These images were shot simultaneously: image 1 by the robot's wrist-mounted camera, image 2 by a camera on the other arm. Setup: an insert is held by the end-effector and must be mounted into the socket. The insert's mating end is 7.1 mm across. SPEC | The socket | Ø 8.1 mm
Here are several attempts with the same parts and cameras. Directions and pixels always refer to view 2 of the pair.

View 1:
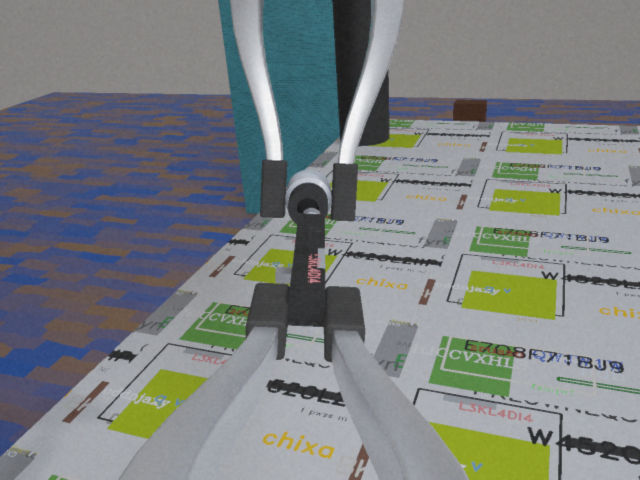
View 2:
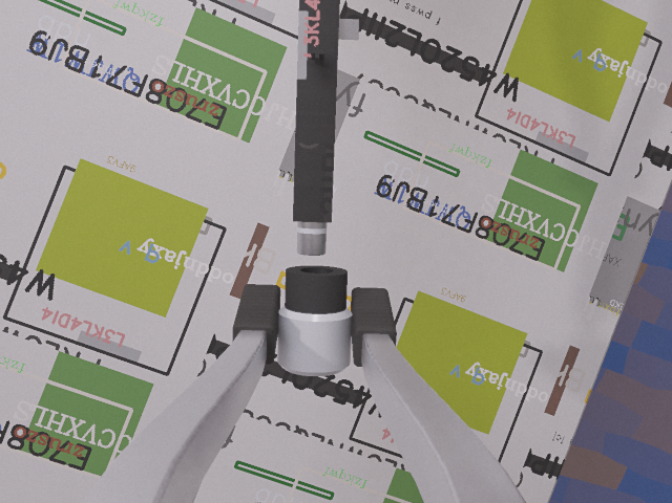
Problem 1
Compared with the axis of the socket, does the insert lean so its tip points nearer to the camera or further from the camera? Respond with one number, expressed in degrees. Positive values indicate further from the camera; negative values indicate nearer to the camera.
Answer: 0

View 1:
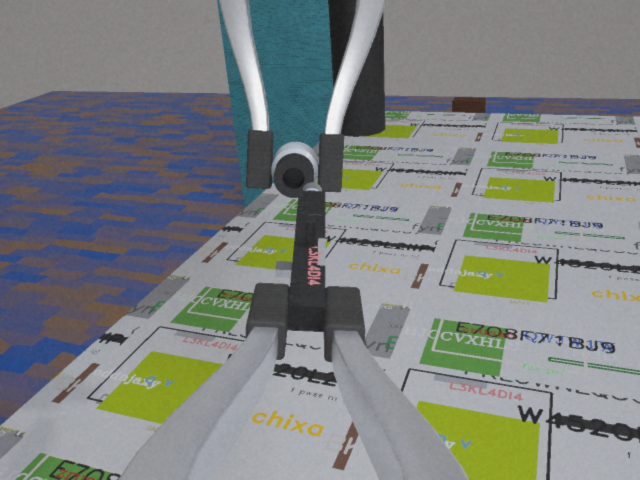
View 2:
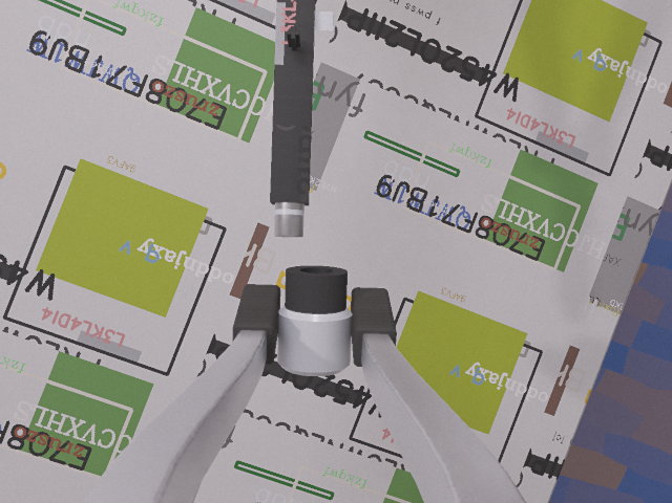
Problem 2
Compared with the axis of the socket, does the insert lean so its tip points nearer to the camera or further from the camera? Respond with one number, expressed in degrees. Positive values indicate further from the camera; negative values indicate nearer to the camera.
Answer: -9

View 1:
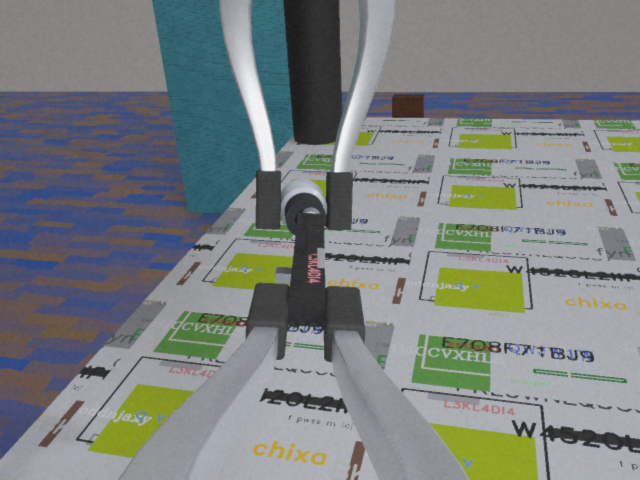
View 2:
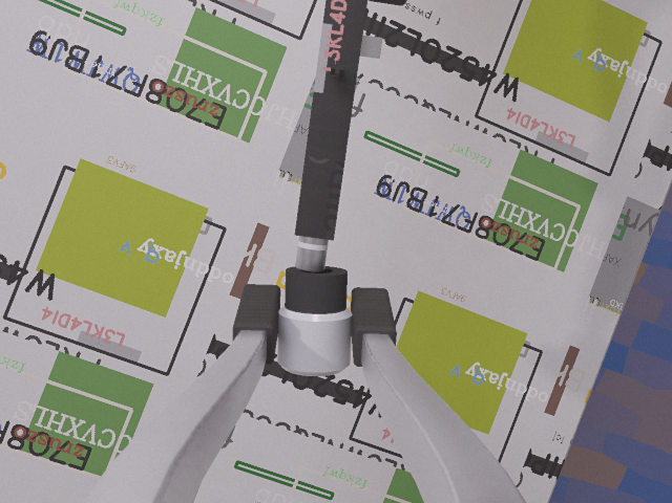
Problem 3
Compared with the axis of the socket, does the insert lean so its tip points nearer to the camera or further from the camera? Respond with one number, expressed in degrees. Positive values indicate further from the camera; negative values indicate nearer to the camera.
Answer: 0

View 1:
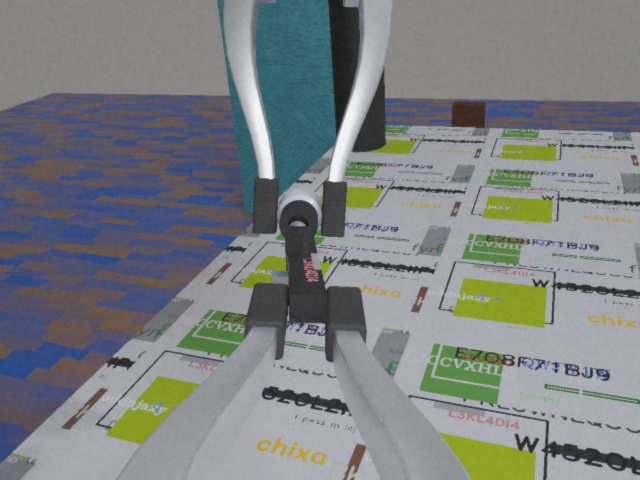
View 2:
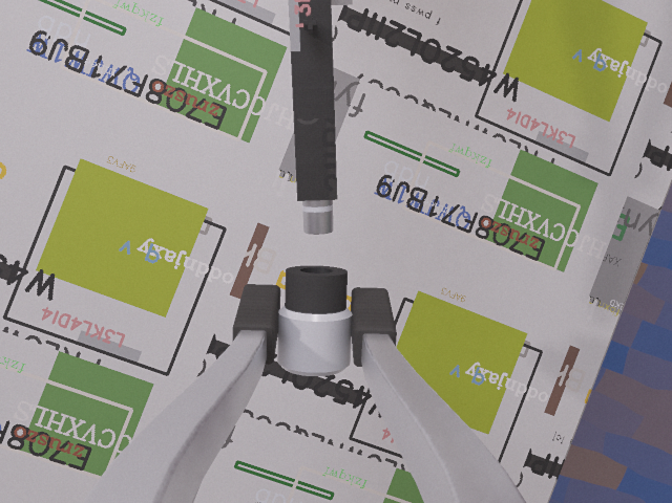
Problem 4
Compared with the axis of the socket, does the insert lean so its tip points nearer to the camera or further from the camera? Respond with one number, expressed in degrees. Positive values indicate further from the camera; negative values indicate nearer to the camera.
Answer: 5

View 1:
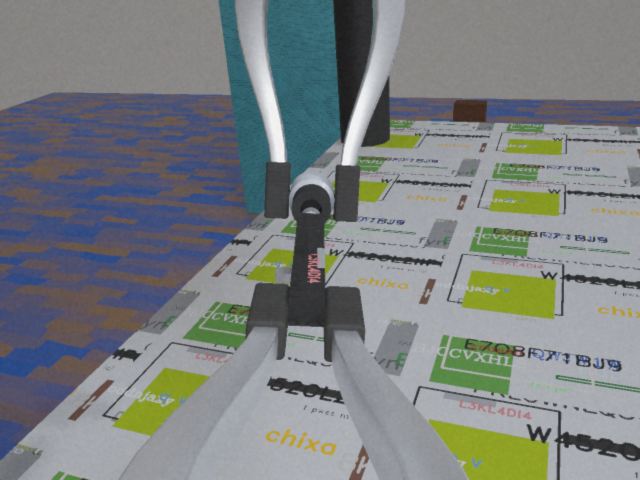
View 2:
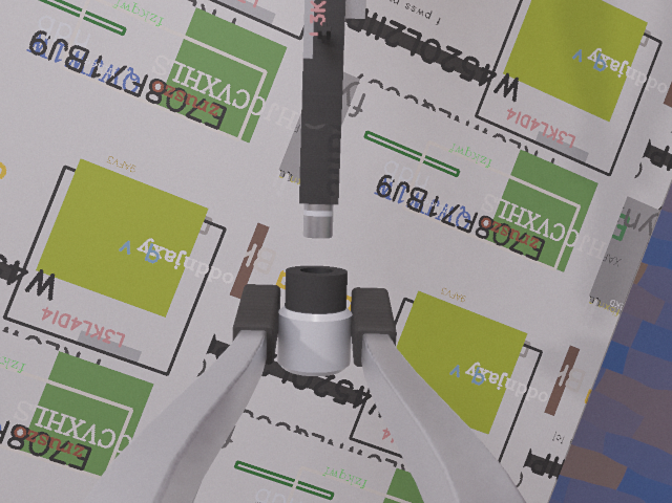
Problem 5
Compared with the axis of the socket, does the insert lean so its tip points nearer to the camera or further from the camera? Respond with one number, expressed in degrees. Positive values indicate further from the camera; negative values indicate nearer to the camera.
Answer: 0

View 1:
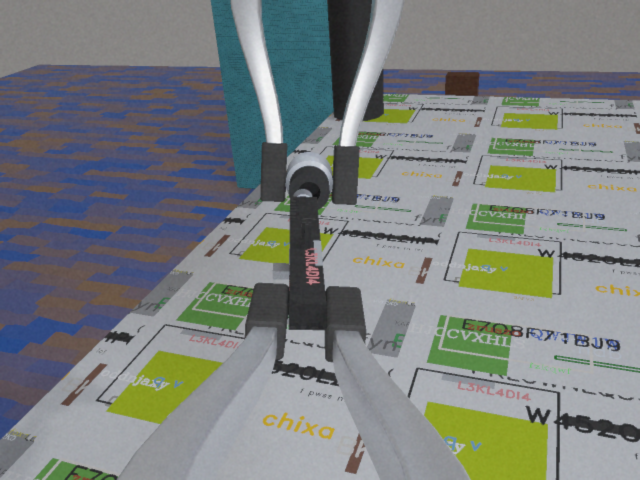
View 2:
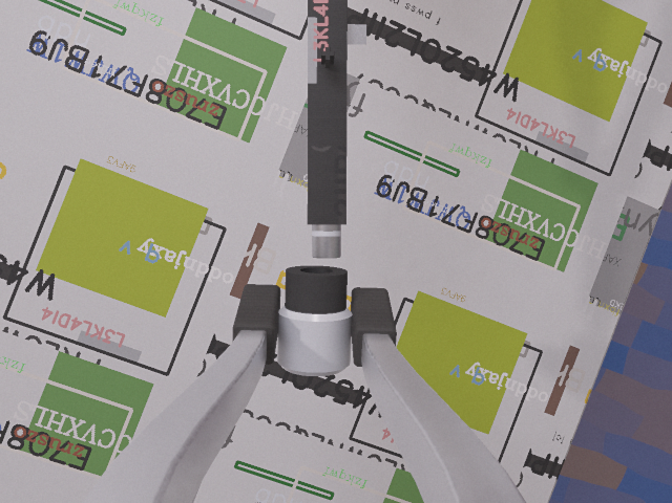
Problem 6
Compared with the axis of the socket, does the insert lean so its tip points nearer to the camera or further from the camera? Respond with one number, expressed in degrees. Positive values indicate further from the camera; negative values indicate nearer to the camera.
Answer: -4
